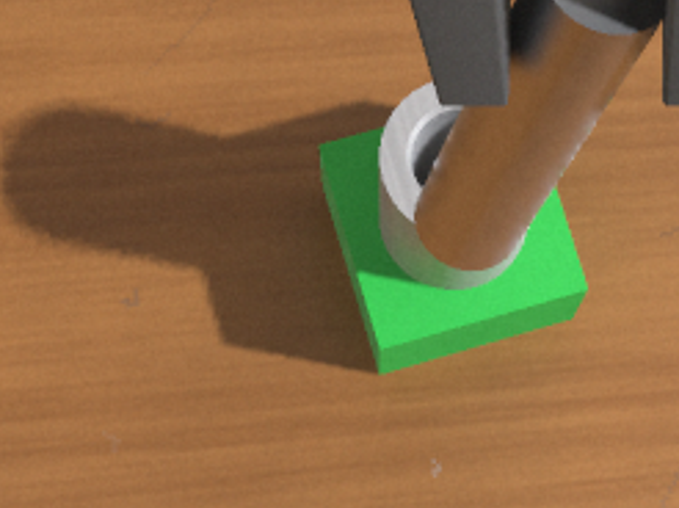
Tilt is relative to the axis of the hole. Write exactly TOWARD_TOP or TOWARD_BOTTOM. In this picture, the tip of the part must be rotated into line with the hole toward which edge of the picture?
TOWARD_TOP
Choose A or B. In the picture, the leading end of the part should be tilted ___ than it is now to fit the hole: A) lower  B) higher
B
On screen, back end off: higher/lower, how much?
Higher, 9°
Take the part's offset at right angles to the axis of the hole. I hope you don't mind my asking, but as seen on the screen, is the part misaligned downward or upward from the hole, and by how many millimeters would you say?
Downward, 10 mm
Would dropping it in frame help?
No
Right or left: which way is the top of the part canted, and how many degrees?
Right, 9 degrees
